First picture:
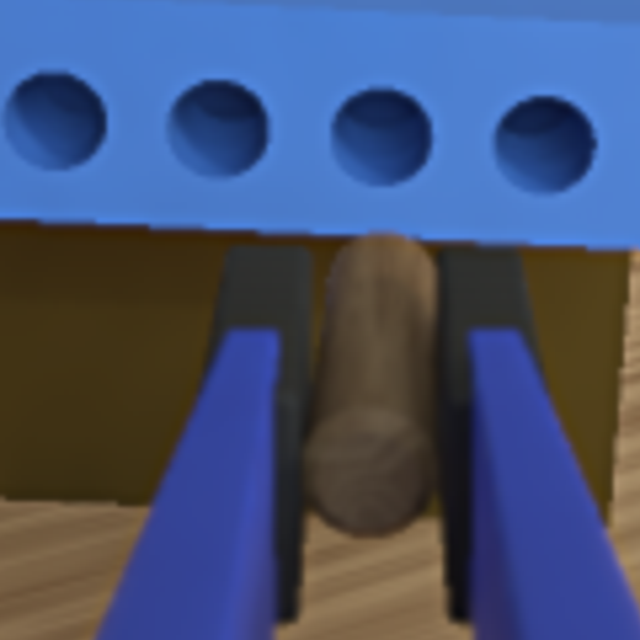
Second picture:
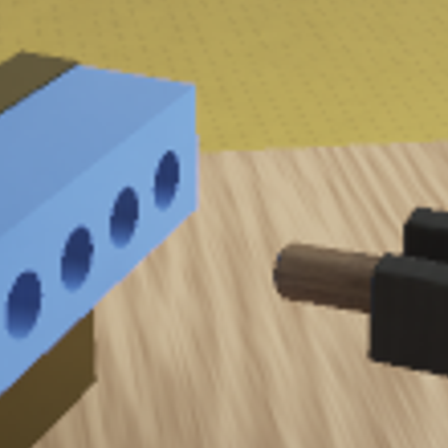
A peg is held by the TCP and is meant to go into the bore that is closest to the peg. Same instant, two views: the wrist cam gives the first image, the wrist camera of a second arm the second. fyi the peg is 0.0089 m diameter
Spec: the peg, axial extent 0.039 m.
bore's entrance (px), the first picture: [381, 137]
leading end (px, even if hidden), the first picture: [383, 278]
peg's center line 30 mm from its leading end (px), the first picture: [372, 424]
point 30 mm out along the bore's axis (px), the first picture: [383, 253]
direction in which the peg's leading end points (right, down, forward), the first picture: [0.03, -0.13, 0.99]
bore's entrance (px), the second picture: [124, 217]
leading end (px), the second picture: [281, 269]
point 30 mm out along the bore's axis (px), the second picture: [302, 253]
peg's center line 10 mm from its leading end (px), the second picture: [342, 279]
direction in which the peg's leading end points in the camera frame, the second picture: [-0.92, -0.20, 0.34]
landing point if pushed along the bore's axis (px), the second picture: [125, 237]
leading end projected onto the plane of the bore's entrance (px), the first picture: [381, 172]

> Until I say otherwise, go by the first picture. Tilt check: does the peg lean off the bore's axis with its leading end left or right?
right

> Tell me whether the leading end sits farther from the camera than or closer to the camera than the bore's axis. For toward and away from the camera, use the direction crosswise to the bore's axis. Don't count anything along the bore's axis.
farther

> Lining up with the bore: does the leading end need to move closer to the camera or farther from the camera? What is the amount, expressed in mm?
closer, 3.6 mm

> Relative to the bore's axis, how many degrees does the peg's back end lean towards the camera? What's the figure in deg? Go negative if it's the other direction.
3
